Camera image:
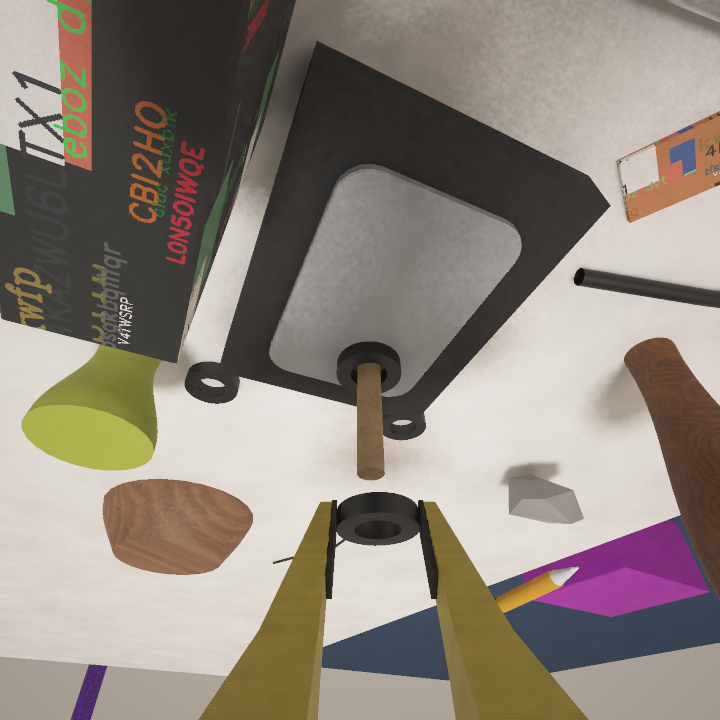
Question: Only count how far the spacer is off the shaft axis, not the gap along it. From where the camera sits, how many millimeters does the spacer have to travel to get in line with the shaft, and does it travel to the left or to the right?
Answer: 1.8 mm, to the left

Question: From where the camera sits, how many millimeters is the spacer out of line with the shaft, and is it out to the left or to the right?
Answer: 1.8 mm, to the right

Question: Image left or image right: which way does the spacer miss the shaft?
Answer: Image right

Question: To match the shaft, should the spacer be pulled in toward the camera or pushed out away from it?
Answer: Pulled in

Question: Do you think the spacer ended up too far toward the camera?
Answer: No

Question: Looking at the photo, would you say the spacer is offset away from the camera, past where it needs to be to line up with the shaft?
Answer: Yes
